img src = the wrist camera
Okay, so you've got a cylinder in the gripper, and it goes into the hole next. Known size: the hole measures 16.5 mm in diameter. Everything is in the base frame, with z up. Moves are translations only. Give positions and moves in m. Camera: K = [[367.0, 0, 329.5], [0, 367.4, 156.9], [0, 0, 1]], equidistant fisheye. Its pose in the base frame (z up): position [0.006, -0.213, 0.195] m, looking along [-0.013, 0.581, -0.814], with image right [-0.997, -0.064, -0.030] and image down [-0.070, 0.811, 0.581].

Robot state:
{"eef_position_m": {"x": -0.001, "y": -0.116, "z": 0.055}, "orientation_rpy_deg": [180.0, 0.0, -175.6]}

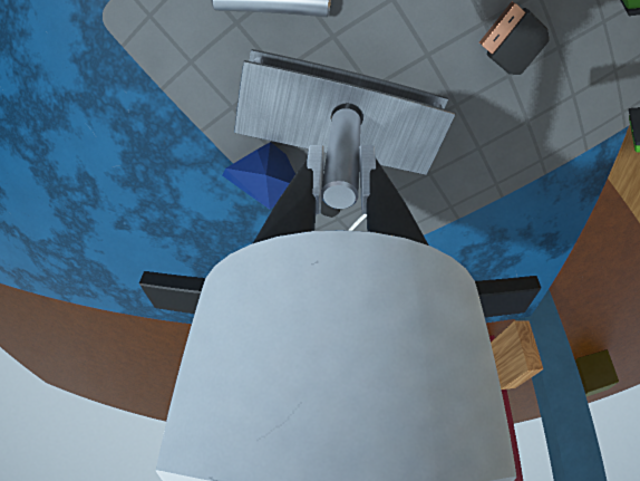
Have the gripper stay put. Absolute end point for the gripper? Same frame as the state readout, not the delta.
{"x": -0.001, "y": -0.116, "z": 0.055}

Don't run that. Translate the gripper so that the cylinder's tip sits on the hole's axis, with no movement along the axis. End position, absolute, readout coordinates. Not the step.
{"x": -0.001, "y": -0.117, "z": 0.055}
